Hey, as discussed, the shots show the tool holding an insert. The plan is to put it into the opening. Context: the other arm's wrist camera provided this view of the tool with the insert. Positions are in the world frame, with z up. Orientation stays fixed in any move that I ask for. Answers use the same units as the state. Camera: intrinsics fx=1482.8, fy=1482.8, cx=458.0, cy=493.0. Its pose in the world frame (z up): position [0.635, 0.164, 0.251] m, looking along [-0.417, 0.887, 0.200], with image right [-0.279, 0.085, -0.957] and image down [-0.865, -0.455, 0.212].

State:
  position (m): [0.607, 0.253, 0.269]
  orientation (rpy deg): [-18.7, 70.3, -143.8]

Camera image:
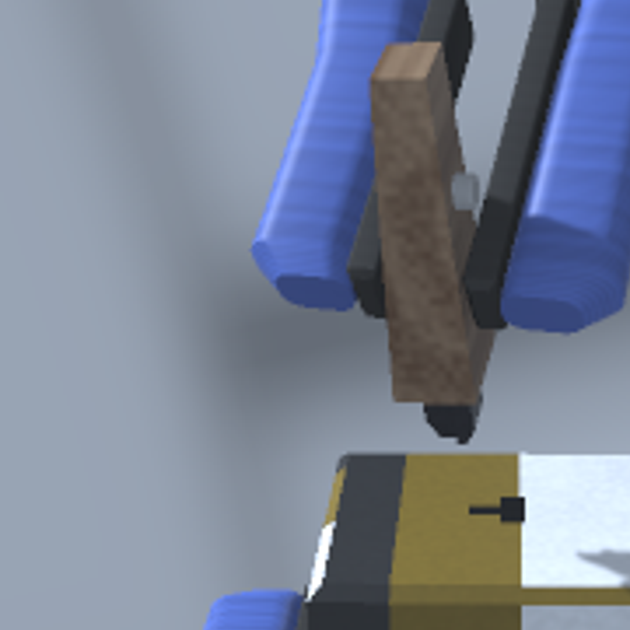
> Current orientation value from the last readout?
[-18.7, 70.3, -143.8]
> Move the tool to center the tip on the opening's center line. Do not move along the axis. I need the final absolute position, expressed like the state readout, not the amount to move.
[0.606, 0.257, 0.266]
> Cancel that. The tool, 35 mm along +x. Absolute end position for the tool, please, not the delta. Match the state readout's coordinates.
[0.642, 0.253, 0.269]
